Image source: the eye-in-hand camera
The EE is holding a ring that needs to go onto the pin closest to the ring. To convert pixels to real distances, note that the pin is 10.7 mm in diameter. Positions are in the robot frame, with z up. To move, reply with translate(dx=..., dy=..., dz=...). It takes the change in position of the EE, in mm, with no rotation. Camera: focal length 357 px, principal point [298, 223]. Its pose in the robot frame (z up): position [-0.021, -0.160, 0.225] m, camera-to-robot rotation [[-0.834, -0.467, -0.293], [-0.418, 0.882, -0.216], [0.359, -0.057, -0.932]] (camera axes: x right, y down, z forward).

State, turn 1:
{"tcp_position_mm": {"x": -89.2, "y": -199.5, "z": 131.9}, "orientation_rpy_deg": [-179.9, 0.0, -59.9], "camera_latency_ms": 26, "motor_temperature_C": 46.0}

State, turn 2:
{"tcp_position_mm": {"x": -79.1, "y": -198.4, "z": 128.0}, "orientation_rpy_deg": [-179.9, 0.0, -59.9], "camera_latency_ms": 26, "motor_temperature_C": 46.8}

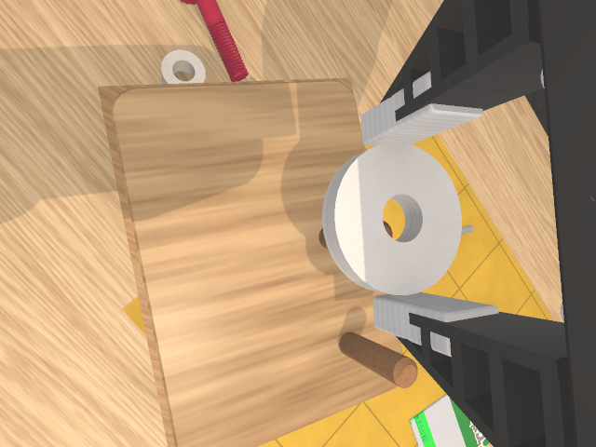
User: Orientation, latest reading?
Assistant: [-179.9, 0.0, -59.9]
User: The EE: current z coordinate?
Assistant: 128.0 mm
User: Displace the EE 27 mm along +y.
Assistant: translate(dx=0.0, dy=27.0, dz=0.0)
